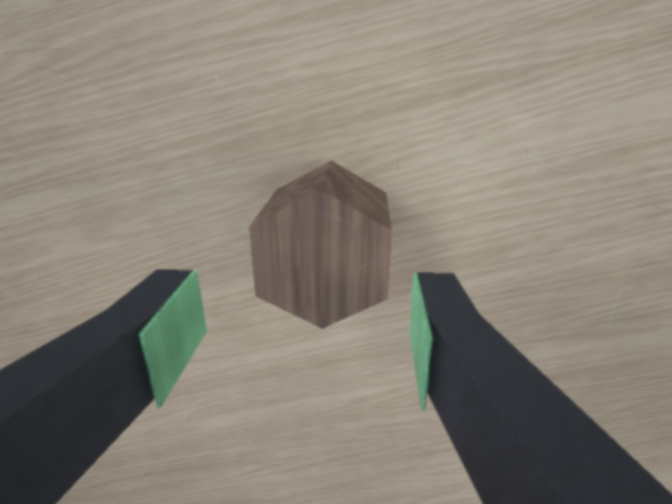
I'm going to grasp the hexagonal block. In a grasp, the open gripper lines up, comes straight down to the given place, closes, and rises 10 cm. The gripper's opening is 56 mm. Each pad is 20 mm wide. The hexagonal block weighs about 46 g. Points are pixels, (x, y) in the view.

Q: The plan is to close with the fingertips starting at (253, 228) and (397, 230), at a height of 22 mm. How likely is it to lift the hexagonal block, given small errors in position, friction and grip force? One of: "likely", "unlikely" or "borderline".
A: likely
